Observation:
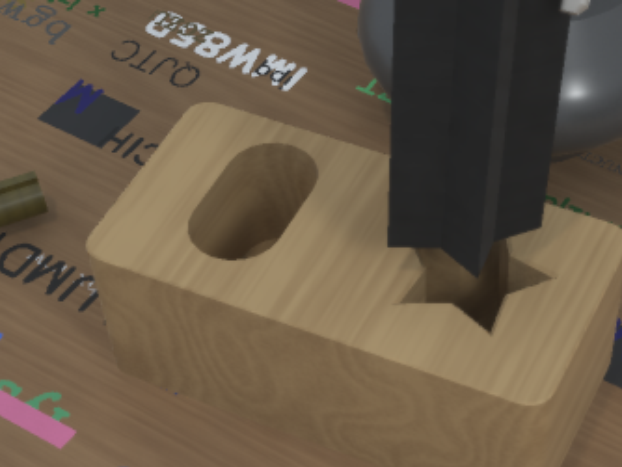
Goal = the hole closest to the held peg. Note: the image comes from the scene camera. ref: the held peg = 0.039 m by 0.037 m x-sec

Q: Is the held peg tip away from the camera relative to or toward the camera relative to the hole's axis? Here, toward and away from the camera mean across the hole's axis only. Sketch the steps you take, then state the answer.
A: Leading end at [458, 222], hole at [470, 269]
Gap along the axis ≈ 9.4 mm
Pushed straight in, it lands at [458, 248]
Its miss has a component of 20.2 px away from the camera
Scale that way ≈ 2.9 px/mm
Offset = 20.2 / 2.9 = 7.0 mm
Final answer: Away
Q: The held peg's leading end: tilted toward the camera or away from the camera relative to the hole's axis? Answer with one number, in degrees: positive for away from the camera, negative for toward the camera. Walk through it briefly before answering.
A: Leading end at [458, 222]
50 mm back along its center line: [471, 63]
If it were straight, that would be at [462, 65]
The difference has a component of 1.9 px away from the camera
At about 2.96 px/mm, that's 1.9 / 2.96 = 0.6 mm
Its top leans asin(0.6 / 50) = 1° that way, so its leading end points toward the camera
Final answer: -1
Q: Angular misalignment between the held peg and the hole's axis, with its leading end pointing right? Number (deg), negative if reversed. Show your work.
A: Leading end at [458, 222]
50 mm back along its center line: [471, 63]
If it were straight, that would be at [462, 65]
The difference has a component of 8.7 px right
At about 4.48 px/mm, that's 8.7 / 4.48 = 1.9 mm
Its top leans asin(1.9 / 50) = 2° that way, so its leading end points left
Final answer: -2
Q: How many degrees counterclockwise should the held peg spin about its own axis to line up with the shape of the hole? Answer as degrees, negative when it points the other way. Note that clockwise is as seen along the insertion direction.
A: 0
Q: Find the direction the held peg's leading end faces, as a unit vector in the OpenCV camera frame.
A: [-0.01, 0.60, 0.80]
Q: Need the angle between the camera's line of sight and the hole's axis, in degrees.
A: 43 degrees
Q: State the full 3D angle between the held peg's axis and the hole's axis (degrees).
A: 2 degrees
